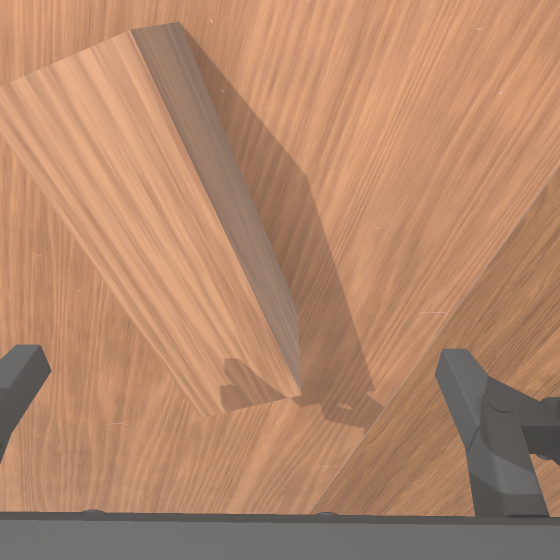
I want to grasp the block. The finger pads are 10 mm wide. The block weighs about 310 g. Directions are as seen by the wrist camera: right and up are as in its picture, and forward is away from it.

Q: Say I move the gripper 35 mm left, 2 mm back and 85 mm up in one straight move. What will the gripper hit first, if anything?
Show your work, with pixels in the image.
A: Path of the gripper's tip: (242, 360) to (106, 33)
Height above the table: 116 mm to 71 mm
Nothing is in the way.
Answer: Nothing

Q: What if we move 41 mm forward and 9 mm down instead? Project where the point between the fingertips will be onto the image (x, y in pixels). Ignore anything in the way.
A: (252, 363)

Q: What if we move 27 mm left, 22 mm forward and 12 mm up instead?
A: (163, 307)

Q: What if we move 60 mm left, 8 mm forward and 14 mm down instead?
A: (32, 404)

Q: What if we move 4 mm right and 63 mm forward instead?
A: (265, 330)

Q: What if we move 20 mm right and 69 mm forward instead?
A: (302, 329)

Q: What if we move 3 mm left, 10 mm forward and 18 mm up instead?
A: (235, 290)

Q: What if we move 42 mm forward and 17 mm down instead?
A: (252, 385)
